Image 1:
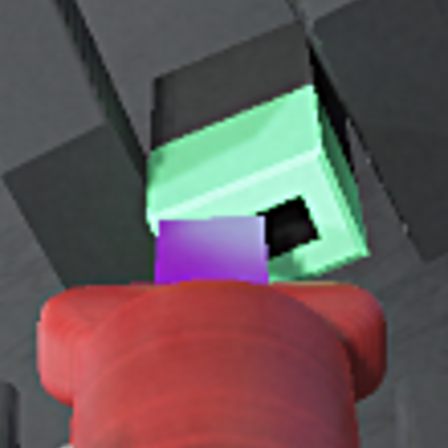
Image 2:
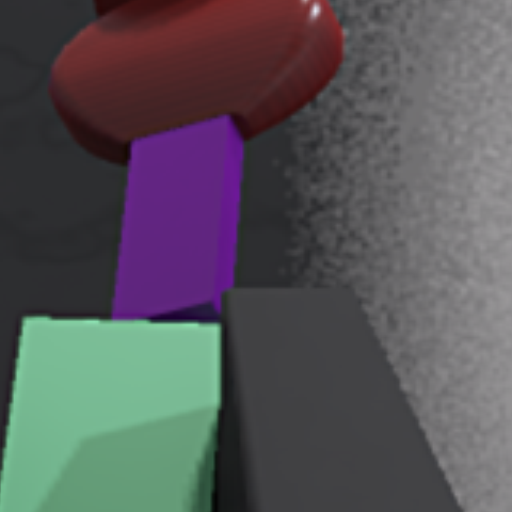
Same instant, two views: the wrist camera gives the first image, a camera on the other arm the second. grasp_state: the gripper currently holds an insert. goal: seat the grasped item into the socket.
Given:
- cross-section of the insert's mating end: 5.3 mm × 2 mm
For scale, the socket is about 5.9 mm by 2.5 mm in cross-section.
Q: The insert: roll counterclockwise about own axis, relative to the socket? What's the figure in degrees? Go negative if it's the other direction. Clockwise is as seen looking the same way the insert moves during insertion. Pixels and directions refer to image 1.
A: -22
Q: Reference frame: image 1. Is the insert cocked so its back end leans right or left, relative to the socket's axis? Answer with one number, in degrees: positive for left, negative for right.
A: 0
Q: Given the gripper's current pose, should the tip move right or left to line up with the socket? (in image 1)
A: Right
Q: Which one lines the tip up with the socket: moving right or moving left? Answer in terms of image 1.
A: Right
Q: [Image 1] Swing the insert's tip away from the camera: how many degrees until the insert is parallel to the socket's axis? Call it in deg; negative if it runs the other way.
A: 0
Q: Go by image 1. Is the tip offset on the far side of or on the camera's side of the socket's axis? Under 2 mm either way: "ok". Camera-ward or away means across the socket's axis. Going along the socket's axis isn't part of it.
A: ok
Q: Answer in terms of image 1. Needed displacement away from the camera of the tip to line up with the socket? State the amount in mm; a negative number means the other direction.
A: 0.6
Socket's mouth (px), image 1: [258, 238]
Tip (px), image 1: [210, 234]
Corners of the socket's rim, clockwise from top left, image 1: [194, 237], [302, 193], [321, 238], [213, 282]
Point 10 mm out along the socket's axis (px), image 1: [261, 294]
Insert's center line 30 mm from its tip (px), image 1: [214, 425]
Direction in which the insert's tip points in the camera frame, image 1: [-0.01, -0.25, 0.97]
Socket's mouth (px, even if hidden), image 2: [127, 359]
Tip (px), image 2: [170, 325]
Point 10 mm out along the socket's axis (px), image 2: [143, 212]
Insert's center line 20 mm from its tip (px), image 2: [197, 46]
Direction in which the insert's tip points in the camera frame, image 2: [-0.09, 0.70, -0.71]
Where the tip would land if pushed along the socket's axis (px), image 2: [168, 341]
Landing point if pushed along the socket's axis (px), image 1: [210, 229]
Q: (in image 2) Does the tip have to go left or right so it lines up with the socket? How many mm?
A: Left, 1.9 mm
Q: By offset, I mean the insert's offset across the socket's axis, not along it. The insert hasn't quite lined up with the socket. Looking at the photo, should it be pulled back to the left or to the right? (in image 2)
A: It should be pulled back to the left.
